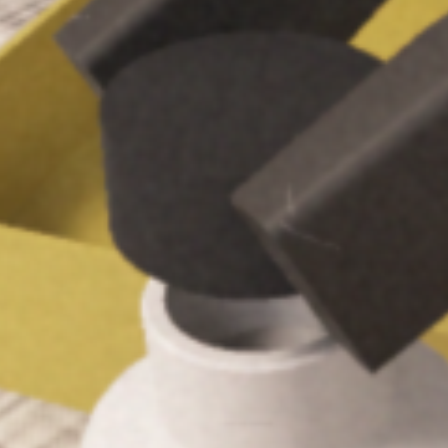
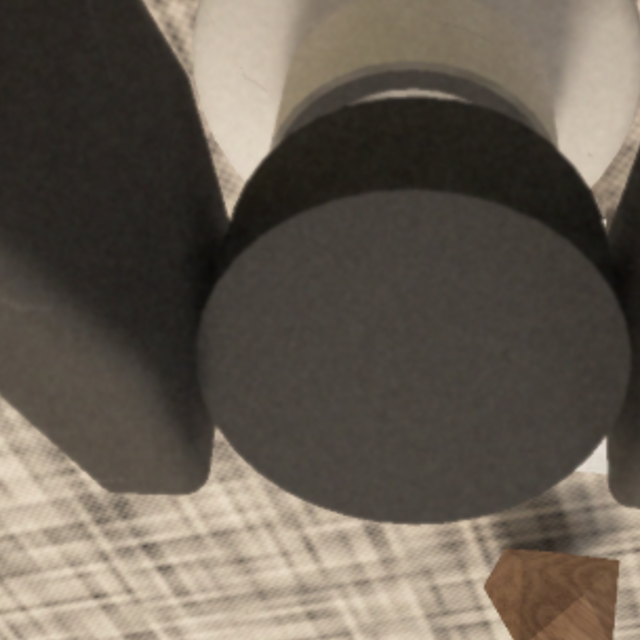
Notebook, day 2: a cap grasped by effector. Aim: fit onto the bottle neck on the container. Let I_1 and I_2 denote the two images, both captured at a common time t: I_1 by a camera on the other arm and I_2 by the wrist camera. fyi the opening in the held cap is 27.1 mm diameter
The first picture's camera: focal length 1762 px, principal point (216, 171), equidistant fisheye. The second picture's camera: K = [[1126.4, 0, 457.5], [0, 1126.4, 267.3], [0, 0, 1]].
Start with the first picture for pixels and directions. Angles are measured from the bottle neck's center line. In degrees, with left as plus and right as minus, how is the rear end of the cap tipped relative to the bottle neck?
-4°
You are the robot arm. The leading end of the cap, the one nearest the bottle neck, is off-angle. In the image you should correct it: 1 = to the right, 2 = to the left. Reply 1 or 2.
1
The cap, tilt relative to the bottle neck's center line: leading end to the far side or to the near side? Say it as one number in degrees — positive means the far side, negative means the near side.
-2
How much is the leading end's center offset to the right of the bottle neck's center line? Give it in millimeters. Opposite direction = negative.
0.3
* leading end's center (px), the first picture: (258, 216)
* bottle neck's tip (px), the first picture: (263, 289)
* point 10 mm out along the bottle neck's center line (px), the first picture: (254, 209)
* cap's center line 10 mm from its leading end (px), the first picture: (254, 129)
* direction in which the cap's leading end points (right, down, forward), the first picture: [0.05, 0.86, 0.50]
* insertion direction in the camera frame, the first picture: [0.11, 0.84, 0.53]
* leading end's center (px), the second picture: (417, 265)
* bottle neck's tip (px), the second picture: (413, 197)
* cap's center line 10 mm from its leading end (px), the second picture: (415, 344)
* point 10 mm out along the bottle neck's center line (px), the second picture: (410, 270)
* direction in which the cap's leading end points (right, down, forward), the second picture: [-0.01, -0.57, 0.82]
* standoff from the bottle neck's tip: 9.4 mm
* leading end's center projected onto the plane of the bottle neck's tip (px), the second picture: (420, 197)
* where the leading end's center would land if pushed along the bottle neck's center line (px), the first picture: (266, 292)
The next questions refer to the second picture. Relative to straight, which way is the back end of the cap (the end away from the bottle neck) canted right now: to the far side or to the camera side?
Camera side
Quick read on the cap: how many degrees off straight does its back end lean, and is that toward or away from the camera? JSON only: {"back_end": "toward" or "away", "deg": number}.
{"back_end": "toward", "deg": 4}
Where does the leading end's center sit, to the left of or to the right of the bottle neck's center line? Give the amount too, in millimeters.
right, 0.6 mm
